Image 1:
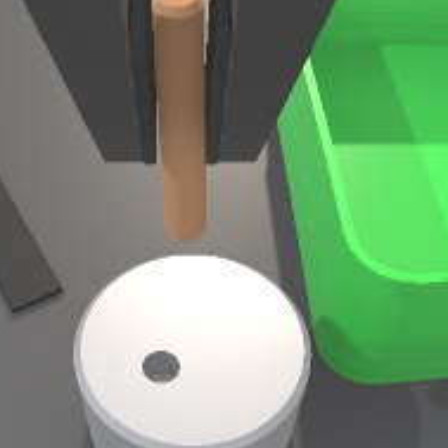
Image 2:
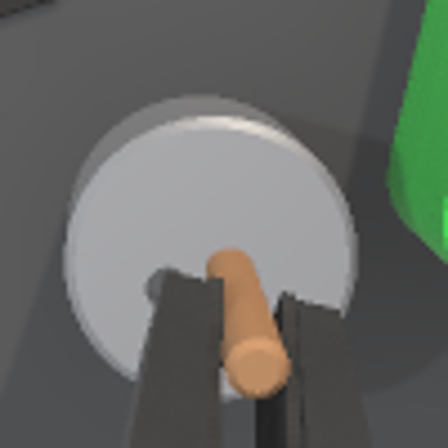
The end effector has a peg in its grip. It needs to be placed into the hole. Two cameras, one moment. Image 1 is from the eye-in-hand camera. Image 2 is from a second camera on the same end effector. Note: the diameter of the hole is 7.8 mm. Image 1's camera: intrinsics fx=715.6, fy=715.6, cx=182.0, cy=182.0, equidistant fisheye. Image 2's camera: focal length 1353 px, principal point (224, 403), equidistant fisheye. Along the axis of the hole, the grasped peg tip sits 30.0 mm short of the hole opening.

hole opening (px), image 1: (161, 366)
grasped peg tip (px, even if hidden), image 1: (185, 229)
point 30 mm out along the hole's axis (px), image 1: (156, 281)
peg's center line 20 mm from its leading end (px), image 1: (183, 150)
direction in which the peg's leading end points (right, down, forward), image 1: [0.03, 0.69, 0.72]
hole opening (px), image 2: (167, 289)
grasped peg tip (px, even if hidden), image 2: (229, 270)
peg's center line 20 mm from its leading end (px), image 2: (239, 305)
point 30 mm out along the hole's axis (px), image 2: (178, 338)
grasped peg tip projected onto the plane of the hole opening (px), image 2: (212, 229)
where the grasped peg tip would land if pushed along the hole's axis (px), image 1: (185, 319)
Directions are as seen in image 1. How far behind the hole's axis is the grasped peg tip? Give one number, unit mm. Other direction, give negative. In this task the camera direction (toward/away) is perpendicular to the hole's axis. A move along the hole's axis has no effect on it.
12
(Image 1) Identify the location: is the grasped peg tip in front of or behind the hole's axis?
behind
